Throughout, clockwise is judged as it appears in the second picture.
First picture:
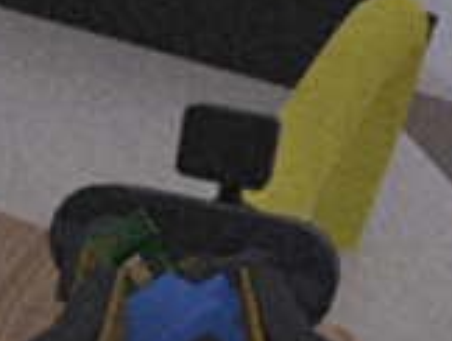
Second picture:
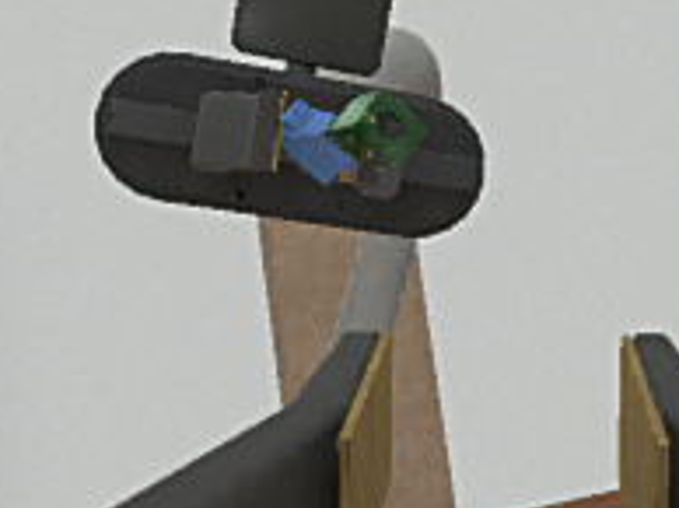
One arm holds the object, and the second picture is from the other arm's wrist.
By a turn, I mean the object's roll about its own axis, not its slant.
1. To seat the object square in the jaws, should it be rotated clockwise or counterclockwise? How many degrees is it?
30.3 degrees counterclockwise
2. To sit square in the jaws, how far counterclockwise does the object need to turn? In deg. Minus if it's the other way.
30.3
